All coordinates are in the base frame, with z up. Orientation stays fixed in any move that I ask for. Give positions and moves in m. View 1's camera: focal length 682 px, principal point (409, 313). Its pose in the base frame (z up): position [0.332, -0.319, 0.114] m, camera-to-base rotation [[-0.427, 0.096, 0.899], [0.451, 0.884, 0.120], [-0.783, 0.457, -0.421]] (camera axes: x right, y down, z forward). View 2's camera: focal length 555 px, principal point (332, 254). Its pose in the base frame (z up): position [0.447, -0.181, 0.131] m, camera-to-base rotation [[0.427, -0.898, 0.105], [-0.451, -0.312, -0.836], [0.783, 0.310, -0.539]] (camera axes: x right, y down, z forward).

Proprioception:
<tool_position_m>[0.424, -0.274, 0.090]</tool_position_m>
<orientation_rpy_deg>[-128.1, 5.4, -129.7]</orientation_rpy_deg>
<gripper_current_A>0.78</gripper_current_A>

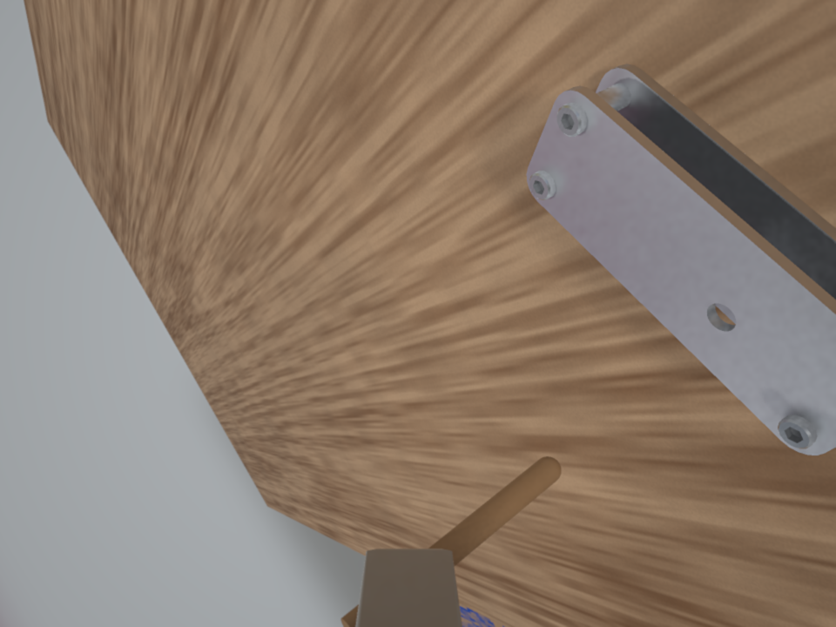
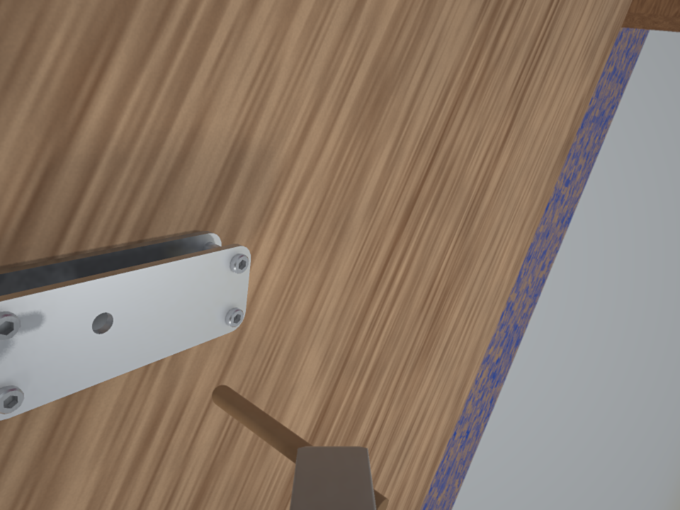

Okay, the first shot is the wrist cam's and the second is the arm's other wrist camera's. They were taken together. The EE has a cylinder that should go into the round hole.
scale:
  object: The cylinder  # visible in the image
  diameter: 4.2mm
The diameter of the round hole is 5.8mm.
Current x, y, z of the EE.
[0.424, -0.274, 0.090]

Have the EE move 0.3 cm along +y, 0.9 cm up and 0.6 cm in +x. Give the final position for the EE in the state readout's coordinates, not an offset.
[0.430, -0.271, 0.099]

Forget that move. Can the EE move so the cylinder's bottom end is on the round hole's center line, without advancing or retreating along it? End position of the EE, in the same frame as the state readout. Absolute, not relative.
[0.422, -0.277, 0.090]
